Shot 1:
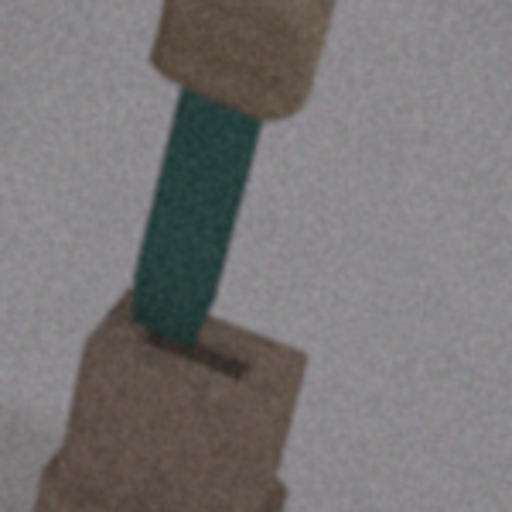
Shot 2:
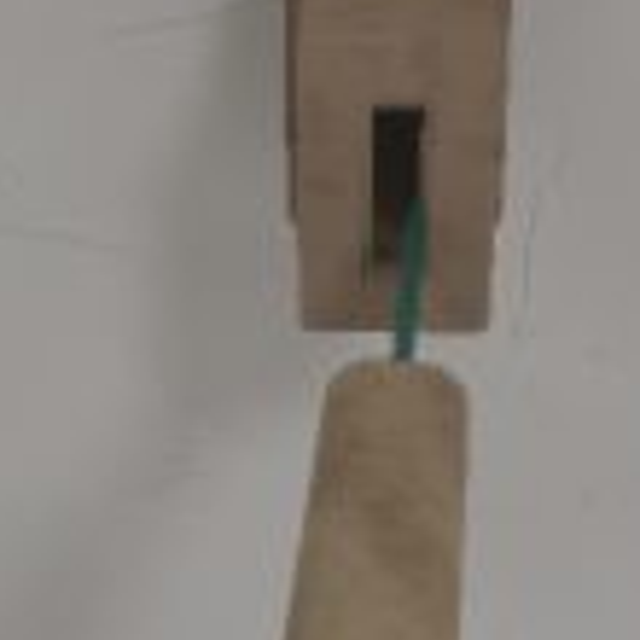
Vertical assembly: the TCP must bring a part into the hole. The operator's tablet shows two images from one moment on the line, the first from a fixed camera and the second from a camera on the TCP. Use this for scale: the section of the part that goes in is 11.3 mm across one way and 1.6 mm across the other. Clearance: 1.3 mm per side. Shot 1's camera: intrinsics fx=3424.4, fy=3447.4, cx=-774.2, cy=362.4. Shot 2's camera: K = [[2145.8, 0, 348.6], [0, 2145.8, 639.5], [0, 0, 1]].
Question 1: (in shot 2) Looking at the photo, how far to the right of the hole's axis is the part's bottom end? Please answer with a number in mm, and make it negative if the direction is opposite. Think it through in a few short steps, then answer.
Tip at (414, 249), hole at (396, 191)
Gap along the axis ≈ 1.3 mm
Pushed straight in, it lands at (414, 243)
Its miss has a component of 17.0 px right
Scale that way ≈ 11.92 px/mm
Offset = 17.0 / 11.92 = 1.4 mm
Answer: +1.4
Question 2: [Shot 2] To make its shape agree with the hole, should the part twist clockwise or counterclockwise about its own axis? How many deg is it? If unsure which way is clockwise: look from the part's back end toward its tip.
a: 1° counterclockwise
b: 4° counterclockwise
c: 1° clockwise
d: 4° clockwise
b
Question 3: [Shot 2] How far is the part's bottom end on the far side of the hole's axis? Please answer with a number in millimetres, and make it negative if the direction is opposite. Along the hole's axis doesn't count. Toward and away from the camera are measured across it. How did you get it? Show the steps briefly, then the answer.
Shot 2: tip at (414, 249), hole at (396, 191)
Shot 1: tip at (162, 334), hole at (196, 348)
Let g be the gap along the axis, d the offset away from shot 2's camera, and s the offset to the right in shot 2
s ≈ 1.4 mm
In shot 2 it looks 4.7 mm out along the axis: 0.39 g + 0.92 d - 0.01 s = 4.7
In shot 1 it looks 0.9 mm out along the axis: 0.79 g + 0.15 d - 0.6 s = 0.9
Solving: g = 1.3 mm, d = 4.6 mm
Answer: +4.6
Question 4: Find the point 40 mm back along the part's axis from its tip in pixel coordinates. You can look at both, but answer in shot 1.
(226, 85)
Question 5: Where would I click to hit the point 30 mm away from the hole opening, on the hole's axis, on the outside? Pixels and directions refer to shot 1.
(239, 169)
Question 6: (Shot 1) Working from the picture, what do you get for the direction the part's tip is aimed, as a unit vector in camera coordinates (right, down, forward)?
[-0.04, 0.79, 0.61]
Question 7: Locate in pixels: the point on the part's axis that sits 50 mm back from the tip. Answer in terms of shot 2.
(380, 563)
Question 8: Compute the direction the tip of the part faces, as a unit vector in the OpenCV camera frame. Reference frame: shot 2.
[0.07, -0.56, 0.83]
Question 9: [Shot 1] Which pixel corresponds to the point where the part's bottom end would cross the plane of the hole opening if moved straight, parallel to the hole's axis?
(160, 341)
